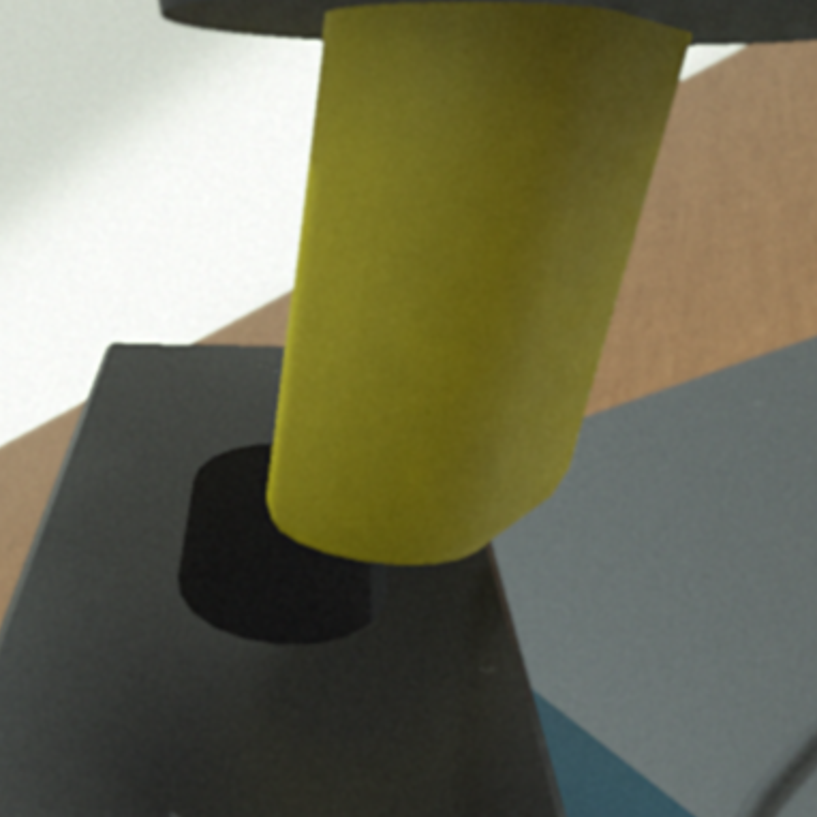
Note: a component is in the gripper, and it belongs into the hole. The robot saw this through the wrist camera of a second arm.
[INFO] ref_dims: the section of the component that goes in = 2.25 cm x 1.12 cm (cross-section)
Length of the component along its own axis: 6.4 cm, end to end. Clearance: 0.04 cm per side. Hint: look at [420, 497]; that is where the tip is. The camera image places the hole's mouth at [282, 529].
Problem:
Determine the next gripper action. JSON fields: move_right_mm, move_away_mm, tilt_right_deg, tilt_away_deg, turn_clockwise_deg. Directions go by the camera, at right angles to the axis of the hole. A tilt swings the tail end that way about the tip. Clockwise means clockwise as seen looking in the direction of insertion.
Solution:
{"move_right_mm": -7.5, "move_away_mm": 2.5, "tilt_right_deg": 0, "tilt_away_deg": -10, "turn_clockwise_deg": -31}
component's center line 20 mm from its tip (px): [510, 63]
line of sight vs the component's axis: 72°
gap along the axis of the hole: 4.5 mm
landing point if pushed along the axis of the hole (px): [406, 566]
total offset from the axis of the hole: 7.9 mm
